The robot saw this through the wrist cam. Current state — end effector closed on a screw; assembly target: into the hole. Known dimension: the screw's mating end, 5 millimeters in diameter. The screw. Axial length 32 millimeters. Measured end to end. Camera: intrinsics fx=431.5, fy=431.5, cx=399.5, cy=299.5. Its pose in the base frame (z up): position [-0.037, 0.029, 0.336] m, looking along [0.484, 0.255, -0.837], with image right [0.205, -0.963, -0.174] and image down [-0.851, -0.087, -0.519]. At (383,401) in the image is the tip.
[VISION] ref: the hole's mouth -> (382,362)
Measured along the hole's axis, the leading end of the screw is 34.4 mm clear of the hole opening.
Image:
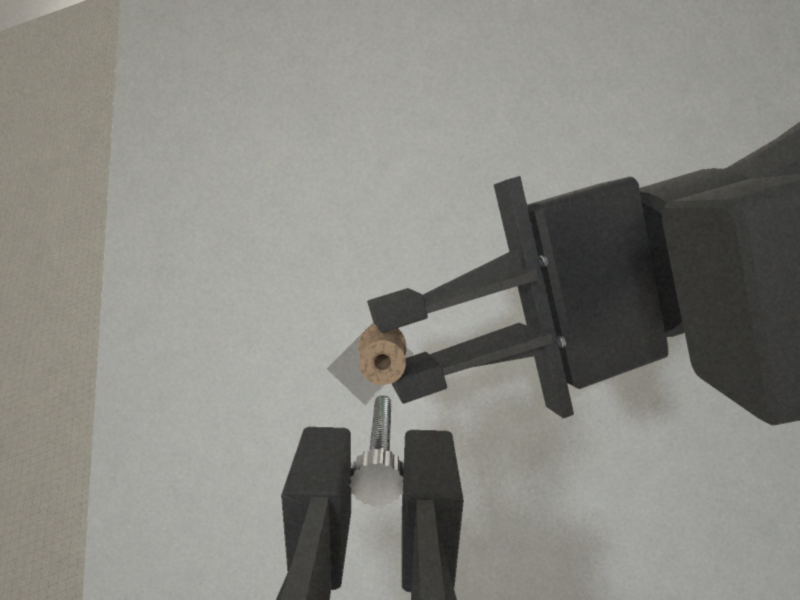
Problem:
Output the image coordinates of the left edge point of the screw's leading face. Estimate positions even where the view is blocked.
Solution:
(374,401)

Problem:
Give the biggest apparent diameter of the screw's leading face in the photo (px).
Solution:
17

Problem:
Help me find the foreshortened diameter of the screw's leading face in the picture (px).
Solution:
14

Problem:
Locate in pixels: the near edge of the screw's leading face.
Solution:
(383,394)

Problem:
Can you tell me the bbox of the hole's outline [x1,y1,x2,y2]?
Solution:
[373, 354, 391, 371]

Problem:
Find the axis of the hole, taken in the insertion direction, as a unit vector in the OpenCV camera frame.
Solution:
[-0.04, -0.16, 0.99]

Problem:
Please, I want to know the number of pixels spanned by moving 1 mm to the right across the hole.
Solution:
2.8

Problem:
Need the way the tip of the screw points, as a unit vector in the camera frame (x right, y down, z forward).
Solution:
[0.00, -0.35, 0.94]

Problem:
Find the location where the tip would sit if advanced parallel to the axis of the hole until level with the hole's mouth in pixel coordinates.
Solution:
(383,364)

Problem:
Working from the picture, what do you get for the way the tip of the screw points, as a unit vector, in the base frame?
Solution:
[0.75, 0.26, -0.61]

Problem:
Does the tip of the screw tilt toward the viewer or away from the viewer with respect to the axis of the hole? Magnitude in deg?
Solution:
11° toward

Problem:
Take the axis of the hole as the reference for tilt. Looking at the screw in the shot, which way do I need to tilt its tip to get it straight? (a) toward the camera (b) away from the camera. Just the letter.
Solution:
b

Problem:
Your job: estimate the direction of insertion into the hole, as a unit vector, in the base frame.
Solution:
[0.61, 0.30, -0.74]

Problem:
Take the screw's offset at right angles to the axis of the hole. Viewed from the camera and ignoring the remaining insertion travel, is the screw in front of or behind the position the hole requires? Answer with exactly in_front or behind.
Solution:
behind

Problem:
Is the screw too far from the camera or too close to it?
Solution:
Too far from the camera, by 0.6 mm.

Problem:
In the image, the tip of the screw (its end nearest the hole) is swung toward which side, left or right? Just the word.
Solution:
right

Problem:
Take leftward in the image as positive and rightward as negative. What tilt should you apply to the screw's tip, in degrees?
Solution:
2°
